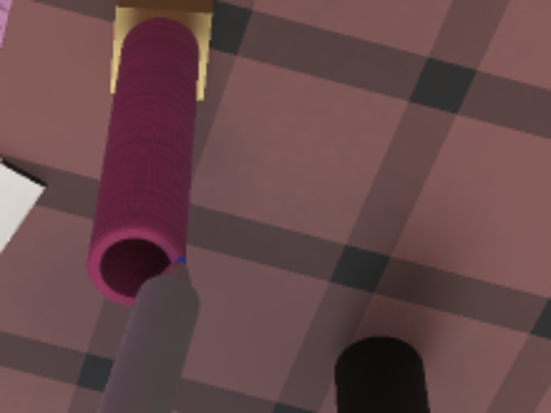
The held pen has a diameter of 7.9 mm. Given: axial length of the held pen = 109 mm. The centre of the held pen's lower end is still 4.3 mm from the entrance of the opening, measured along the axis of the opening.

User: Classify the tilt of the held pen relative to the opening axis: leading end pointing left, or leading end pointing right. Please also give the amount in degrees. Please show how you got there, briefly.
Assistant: Leading end at (181,258)
30 mm back along its center line: (140,394)
If it were straight, that would be at (171,406)
The difference has a component of 31.9 px left
At about 8.88 px/mm, that's 31.9 / 8.88 = 3.6 mm
Its rear end leans asin(3.6 / 30) = 7° that way, so its leading end points right
Answer: 7° right

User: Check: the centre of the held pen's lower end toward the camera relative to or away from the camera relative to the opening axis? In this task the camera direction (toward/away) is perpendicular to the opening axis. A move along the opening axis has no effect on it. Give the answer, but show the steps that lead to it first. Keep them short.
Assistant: Leading end at (181,258), opening at (135,268)
Gap along the axis ≈ 4.3 mm
Pushed straight in, it lands at (183,240)
Its miss has a component of 32.1 px toward the camera
Scale that way ≈ 6.32 px/mm
Offset = 32.1 / 6.32 = 5.1 mm
Answer: Toward

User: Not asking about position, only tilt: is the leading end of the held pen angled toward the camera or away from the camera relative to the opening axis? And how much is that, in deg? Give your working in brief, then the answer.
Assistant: Leading end at (181,258)
30 mm back along its center line: (140,394)
If it were straight, that would be at (171,406)
The difference has a component of 8.0 px toward the camera
At about 6.86 px/mm, that's 8.0 / 6.86 = 1.2 mm
Its rear end leans asin(1.2 / 30) = 2° that way, so its leading end points away from the camera
Answer: 2° away

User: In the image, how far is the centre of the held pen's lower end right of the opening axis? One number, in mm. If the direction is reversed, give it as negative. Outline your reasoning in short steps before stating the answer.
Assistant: Leading end at (181,258), opening at (135,268)
Gap along the axis ≈ 4.3 mm
Pushed straight in, it lands at (183,240)
Its miss has a component of 44.8 px right
Scale that way ≈ 7.6 px/mm
Offset = 44.8 / 7.6 = 5.9 mm
Answer: 5.9
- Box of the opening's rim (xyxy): [99, 237, 171, 298]
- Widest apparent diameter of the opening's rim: 72 px
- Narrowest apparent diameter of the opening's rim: 59 px
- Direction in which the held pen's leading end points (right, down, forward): [0.24, -0.56, 0.79]
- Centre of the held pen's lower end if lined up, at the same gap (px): (133,287)
